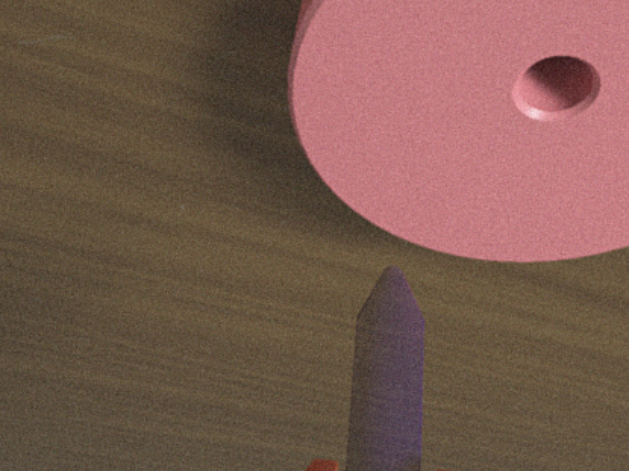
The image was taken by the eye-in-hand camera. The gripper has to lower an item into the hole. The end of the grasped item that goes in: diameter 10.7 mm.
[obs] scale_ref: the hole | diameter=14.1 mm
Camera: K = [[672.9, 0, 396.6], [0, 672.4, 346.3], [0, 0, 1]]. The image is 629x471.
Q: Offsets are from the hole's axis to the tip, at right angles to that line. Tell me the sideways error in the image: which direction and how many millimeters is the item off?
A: Left, 27.8 mm
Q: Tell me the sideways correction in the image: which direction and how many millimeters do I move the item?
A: Right, 27.8 mm
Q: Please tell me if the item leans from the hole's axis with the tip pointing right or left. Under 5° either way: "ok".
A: ok
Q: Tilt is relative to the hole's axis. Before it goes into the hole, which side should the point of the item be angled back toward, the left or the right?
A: It should be angled back toward the right.
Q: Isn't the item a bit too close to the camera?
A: Yes
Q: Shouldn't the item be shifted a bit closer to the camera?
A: No
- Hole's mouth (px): (555, 90)
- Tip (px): (393, 269)
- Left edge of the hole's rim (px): (519, 90)
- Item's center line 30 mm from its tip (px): (384, 444)
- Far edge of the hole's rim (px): (551, 116)
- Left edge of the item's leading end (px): (384, 270)
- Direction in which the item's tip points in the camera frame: [0.04, -0.90, 0.44]
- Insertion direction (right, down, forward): [0.08, -0.90, 0.42]
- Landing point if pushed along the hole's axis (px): (411, 73)
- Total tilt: 3°
